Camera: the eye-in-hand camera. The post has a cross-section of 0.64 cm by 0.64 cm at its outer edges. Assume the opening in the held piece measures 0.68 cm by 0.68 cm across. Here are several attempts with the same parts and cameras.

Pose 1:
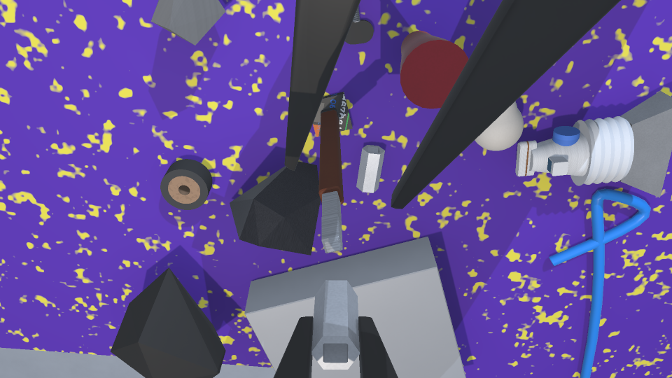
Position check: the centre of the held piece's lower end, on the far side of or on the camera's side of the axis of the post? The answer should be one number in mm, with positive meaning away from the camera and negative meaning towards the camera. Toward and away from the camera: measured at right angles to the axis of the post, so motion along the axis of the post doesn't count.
3.8

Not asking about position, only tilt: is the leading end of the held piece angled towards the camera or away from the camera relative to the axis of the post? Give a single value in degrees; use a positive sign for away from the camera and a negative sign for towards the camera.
6

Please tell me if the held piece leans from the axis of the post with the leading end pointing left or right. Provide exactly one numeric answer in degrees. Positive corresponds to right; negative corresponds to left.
1

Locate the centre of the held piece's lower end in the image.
[336, 295]

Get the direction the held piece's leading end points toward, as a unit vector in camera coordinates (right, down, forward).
[0.01, -0.40, 0.91]

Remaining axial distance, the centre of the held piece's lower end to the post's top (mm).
20.7 mm

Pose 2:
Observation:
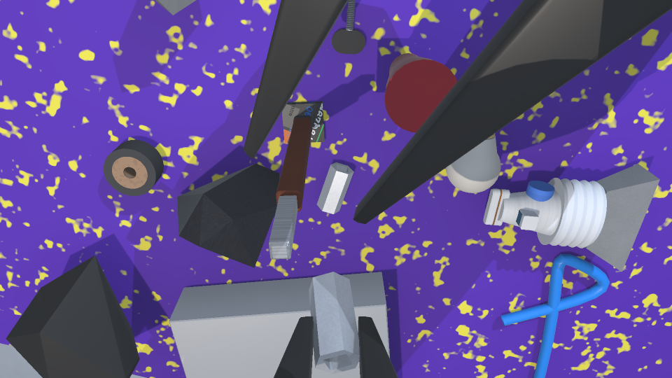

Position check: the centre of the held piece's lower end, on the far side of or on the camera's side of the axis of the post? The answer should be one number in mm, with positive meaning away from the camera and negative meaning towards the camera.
8.8

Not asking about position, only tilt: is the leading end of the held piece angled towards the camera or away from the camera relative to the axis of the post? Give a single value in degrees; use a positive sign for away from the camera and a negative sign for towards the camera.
-17

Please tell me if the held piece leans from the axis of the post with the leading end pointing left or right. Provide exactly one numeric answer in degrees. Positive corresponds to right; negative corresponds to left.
-8

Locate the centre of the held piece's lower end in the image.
[328, 284]

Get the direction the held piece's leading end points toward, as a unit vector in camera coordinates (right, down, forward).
[-0.11, -0.68, 0.72]

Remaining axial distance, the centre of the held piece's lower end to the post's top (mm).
2.0 mm

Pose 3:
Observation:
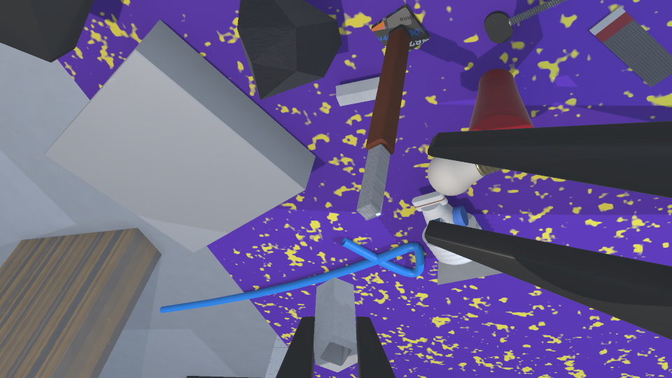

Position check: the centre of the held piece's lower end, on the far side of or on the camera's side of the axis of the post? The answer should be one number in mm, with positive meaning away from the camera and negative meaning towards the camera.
7.5

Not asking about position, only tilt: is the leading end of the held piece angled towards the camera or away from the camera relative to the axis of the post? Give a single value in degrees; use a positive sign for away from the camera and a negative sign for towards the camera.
22

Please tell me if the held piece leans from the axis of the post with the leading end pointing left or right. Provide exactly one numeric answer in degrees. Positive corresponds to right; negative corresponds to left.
-8

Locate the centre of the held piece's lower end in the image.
[335, 293]

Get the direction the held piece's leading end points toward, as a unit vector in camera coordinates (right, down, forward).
[0.00, -0.43, 0.90]

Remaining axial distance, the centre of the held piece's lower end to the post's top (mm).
28.7 mm

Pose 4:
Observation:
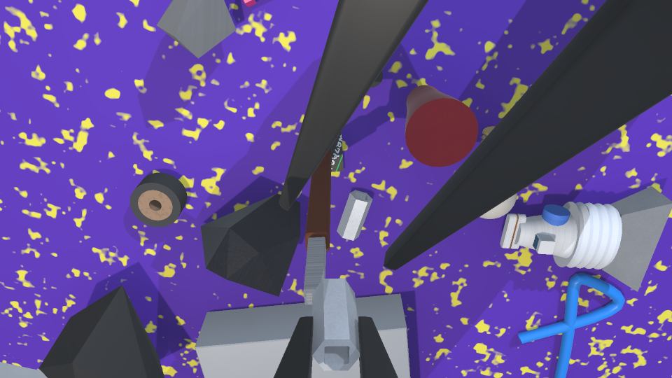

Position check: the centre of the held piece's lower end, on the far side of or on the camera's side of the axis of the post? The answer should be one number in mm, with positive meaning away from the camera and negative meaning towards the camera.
-3.1

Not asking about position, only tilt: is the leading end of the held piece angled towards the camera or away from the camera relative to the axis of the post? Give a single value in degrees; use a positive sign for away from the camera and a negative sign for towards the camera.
-2

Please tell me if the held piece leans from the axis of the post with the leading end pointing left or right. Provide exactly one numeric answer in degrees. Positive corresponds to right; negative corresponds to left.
-2

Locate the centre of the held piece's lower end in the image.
[333, 292]

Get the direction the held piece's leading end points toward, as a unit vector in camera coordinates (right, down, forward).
[-0.04, -0.47, 0.88]

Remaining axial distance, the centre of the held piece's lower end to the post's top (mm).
0.5 mm

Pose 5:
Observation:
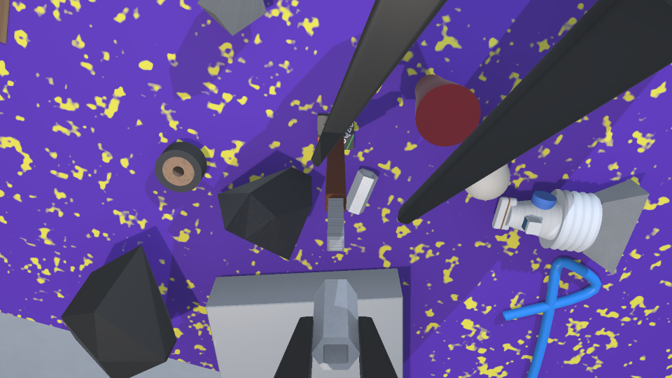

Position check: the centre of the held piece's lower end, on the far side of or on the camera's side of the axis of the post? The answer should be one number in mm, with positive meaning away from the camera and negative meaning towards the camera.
0.0

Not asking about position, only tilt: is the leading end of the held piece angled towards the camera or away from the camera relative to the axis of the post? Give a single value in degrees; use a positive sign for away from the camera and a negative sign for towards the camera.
0

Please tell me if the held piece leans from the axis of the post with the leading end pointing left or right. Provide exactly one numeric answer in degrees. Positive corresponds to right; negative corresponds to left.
0

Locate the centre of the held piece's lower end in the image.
[335, 293]

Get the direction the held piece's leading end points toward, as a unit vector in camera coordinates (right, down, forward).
[0.00, -0.43, 0.90]

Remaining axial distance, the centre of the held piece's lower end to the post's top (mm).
28.6 mm

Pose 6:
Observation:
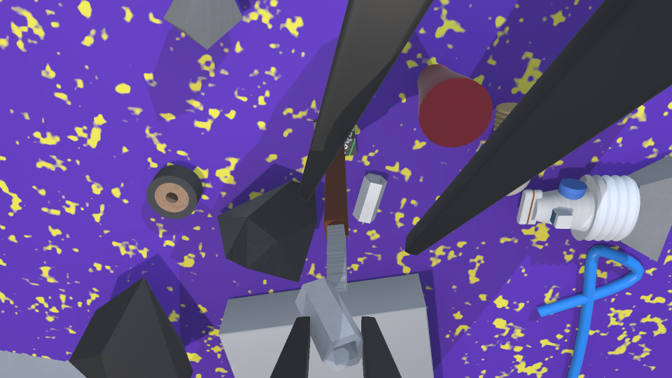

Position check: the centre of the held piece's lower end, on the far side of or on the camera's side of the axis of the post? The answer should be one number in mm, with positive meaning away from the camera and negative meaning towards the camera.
-0.3

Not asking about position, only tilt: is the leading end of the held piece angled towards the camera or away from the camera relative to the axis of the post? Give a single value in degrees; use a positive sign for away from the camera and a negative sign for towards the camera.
1

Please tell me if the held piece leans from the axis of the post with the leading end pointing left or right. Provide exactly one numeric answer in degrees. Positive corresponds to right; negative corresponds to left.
-20

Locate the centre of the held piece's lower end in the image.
[315, 294]

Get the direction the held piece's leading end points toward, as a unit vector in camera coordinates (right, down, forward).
[-0.35, -0.43, 0.83]

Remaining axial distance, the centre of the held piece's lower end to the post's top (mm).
4.4 mm

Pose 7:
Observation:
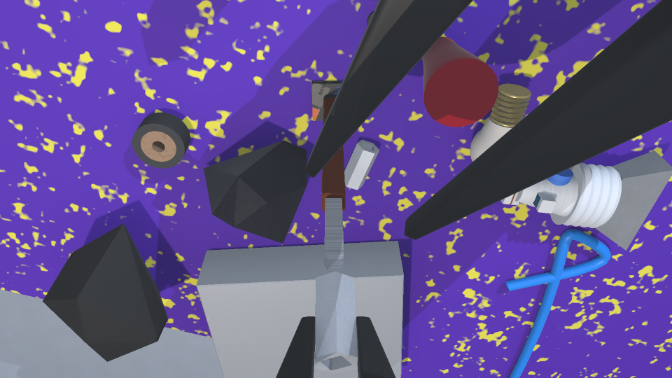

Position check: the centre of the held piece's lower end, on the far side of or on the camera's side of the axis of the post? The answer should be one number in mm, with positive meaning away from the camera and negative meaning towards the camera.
0.1

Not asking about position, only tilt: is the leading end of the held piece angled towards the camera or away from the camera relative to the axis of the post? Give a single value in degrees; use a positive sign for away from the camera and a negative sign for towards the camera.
-11

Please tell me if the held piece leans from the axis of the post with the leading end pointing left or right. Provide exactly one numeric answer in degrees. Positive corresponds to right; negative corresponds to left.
-1

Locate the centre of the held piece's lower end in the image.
[334, 283]

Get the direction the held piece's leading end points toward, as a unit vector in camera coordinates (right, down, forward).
[-0.02, -0.71, 0.70]

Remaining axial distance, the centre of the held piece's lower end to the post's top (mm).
8.5 mm

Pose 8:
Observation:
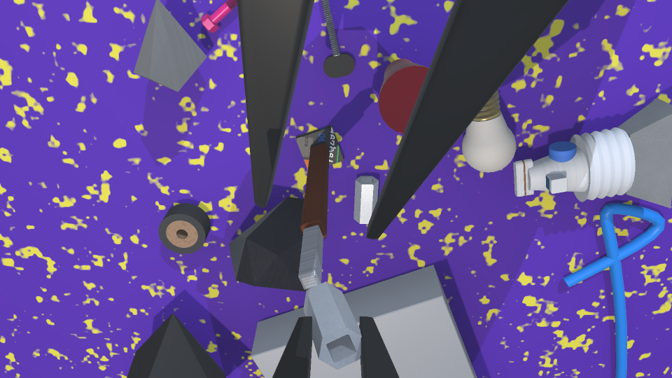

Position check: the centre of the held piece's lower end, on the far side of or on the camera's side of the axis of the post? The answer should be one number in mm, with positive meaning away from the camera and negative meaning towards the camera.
-2.4

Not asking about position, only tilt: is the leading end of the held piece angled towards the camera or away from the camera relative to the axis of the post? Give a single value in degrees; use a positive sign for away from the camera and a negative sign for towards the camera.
9

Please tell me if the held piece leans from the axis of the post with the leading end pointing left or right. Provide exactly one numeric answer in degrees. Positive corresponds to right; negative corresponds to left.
-12

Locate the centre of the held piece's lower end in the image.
[322, 300]

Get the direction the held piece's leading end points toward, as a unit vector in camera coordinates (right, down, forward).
[-0.22, -0.29, 0.93]

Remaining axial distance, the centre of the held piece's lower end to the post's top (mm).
12.2 mm
